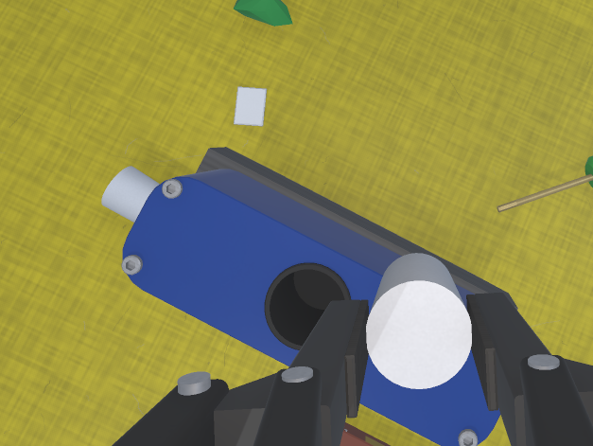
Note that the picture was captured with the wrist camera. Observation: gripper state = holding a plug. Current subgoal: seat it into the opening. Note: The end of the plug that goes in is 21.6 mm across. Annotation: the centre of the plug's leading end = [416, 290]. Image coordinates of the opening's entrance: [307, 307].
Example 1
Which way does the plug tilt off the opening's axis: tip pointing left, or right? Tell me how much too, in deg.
0 degrees
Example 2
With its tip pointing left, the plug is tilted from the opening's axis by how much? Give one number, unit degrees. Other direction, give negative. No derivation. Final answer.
0
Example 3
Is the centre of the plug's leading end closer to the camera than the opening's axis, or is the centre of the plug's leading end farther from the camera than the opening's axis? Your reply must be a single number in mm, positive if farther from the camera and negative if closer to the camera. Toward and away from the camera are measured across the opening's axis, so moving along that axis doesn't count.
-15.9
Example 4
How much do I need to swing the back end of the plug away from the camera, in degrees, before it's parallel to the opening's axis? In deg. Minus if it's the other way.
0
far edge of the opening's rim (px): [296, 344]
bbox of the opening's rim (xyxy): [269, 269, 345, 346]
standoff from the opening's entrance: 9.2 mm
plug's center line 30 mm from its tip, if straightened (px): [418, 325]
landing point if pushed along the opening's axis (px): [416, 281]
